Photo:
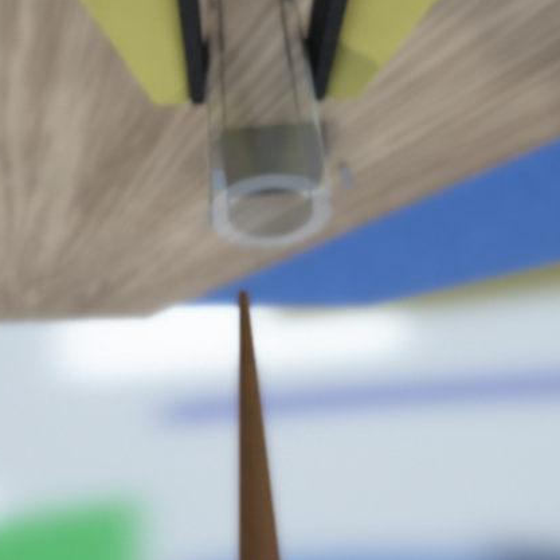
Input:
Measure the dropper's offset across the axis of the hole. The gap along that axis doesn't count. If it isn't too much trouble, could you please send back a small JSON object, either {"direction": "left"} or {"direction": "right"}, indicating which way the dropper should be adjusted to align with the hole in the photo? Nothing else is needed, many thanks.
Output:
{"direction": "right"}
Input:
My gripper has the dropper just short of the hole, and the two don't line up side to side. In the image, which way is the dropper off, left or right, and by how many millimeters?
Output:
Left, 4 mm
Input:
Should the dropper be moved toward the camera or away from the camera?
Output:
away from the camera
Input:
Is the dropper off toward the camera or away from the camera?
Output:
toward the camera
